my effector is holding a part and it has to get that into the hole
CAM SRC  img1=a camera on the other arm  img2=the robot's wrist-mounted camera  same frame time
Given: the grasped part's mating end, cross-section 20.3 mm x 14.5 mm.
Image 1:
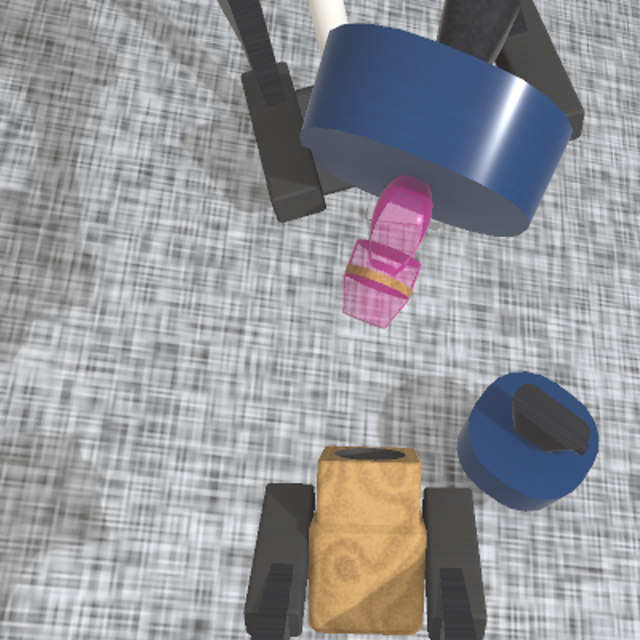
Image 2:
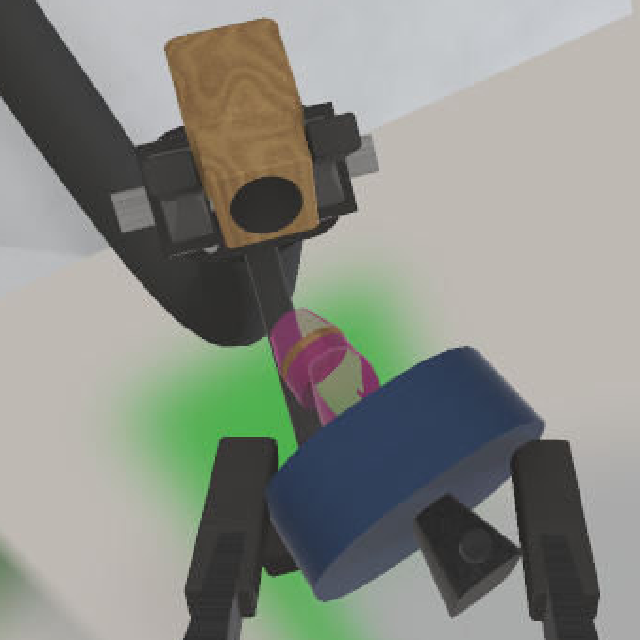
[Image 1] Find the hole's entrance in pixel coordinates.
(369, 453)

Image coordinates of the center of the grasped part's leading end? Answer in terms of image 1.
(363, 320)

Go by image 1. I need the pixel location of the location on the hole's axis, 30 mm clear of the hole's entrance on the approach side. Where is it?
(373, 311)

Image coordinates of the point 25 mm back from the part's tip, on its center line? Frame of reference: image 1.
(407, 205)

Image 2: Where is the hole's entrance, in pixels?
(267, 206)

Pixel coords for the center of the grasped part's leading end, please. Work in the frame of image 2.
(290, 327)

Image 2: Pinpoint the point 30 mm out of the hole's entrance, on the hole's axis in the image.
(302, 332)

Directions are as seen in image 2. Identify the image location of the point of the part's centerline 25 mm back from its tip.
(363, 423)

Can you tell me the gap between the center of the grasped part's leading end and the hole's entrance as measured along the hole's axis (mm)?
28 mm

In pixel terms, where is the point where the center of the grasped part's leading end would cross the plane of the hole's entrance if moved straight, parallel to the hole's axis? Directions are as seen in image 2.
(257, 209)

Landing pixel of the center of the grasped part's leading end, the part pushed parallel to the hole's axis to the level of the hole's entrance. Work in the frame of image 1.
(360, 453)

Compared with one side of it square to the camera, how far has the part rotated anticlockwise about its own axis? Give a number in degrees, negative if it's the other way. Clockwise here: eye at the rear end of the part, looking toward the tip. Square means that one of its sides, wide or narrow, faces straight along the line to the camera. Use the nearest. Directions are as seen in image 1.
-1

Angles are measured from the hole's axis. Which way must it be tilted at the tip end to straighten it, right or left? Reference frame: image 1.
right

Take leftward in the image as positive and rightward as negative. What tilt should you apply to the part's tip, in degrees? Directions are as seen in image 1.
-19°

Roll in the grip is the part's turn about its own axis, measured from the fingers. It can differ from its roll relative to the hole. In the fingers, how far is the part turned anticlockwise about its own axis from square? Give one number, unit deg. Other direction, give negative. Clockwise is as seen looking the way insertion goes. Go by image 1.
0

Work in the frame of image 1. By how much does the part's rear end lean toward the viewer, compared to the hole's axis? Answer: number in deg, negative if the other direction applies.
0

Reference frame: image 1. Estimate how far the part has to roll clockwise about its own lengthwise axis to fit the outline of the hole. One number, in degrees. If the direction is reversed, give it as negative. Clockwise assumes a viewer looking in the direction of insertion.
1

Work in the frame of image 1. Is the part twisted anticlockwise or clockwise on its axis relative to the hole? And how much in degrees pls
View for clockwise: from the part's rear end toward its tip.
Anticlockwise, 1°
